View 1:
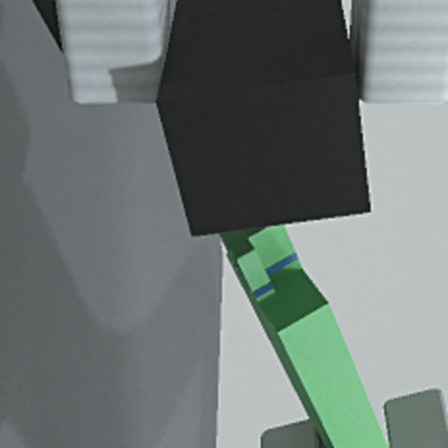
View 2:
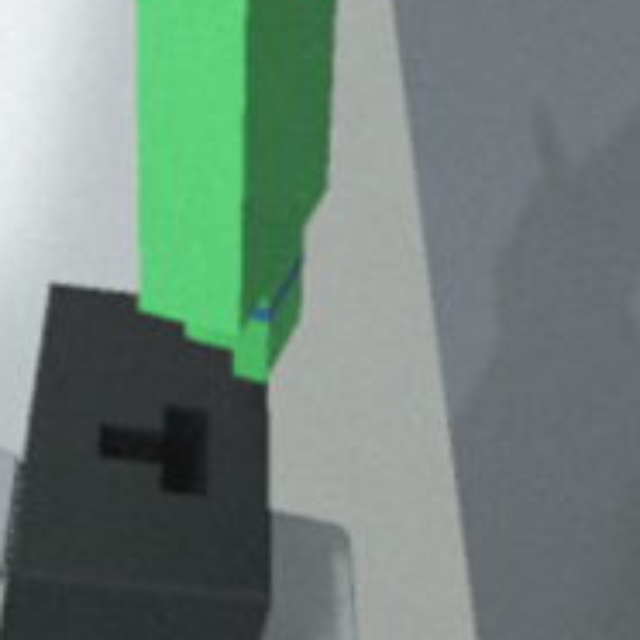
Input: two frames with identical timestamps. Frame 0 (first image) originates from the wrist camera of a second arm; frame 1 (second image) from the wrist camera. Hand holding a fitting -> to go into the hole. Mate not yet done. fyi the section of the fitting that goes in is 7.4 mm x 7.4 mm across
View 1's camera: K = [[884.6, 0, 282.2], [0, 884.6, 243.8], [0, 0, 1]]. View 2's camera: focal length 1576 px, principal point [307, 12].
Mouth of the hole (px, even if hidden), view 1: [277, 165]
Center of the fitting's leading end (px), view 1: [252, 229]
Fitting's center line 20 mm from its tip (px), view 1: [300, 333]
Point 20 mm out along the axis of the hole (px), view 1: [301, 298]
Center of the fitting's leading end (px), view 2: [237, 339]
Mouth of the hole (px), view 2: [154, 446]
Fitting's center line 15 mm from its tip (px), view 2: [240, 171]
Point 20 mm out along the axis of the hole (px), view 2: [197, 252]
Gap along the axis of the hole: 0.0100 m
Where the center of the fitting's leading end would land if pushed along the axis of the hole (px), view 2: [214, 430]
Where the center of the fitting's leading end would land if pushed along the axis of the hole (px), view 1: [237, 160]
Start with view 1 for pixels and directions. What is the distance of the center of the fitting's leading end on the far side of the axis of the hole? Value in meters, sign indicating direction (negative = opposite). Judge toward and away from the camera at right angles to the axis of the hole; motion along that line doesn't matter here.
0.0027
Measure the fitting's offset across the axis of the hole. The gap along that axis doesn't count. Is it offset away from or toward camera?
Away
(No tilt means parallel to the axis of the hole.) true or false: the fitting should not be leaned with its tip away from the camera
false
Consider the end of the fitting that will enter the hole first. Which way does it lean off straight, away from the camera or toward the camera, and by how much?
Toward the camera, 4.3°
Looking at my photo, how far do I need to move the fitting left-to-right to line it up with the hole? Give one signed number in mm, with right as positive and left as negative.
+4.4 mm
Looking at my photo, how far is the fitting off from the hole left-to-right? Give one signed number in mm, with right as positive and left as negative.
-4.4 mm
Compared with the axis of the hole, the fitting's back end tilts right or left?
Right
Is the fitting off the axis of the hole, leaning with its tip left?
Yes
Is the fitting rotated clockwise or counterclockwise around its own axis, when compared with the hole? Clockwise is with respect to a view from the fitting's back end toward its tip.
Clockwise
